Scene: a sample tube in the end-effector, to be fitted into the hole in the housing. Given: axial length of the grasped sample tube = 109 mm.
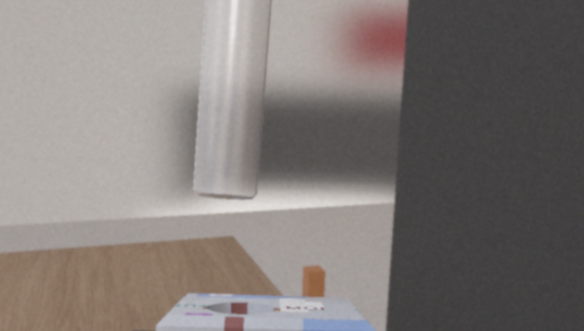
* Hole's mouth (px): x=240, y=307
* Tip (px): x=225, y=196
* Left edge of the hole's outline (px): x=207, y=307
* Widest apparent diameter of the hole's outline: 67 px
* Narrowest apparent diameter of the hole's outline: 12 px
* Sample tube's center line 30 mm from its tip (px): x=235, y=47
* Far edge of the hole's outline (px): x=240, y=302
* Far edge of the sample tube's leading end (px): x=225, y=193
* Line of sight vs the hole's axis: 80 degrees
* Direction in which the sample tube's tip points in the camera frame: [-0.08, 0.99, 0.10]
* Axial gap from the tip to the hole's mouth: 2.31 cm
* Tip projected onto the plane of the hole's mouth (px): x=221, y=308
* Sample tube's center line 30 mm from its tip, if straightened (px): x=229, y=51
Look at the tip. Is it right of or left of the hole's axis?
Left
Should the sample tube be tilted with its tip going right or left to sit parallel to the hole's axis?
Right
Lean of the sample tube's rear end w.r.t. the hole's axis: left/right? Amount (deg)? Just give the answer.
Right, 2 degrees
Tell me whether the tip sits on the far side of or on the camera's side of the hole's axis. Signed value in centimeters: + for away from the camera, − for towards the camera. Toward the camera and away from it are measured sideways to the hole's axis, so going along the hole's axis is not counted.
-0.14
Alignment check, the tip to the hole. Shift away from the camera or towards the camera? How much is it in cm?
Away, 0.14 cm
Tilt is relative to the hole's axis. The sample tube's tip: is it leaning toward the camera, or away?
away
